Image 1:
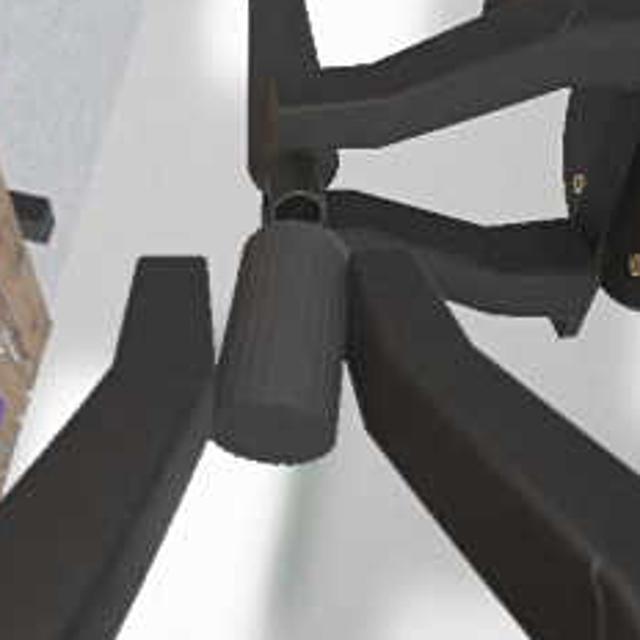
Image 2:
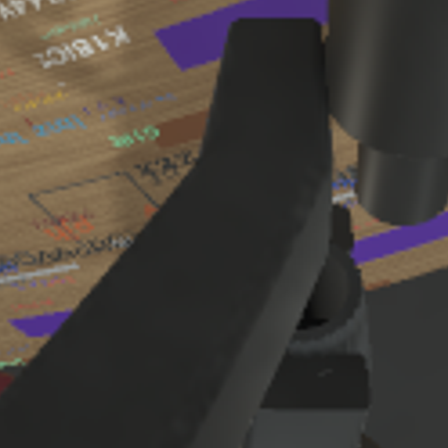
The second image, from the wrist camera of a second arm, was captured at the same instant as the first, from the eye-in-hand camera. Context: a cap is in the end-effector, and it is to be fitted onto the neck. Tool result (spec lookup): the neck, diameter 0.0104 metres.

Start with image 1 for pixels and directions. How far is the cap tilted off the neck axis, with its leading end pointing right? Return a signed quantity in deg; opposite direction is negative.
+9
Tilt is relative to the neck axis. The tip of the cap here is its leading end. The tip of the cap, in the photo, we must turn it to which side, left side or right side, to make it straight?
left
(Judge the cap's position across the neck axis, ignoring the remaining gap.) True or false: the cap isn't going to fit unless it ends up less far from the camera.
False
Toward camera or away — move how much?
10.5 mm away from the camera.
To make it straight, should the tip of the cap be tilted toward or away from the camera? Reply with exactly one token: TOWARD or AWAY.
AWAY
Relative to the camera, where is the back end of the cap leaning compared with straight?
Away from the camera
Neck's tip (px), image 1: x=298, y=215
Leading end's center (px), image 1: x=296, y=258
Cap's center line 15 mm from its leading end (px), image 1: x=284, y=343
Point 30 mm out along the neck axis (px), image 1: x=307, y=341
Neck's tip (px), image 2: x=402, y=190
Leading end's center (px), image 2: x=301, y=288
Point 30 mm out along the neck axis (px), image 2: x=379, y=327
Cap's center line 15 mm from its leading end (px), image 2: x=310, y=330
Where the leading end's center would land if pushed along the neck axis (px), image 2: x=306, y=176
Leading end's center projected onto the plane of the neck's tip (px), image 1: x=289, y=167
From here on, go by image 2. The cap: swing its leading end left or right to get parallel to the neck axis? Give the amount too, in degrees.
6° right
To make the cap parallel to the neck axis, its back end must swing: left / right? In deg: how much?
6° left
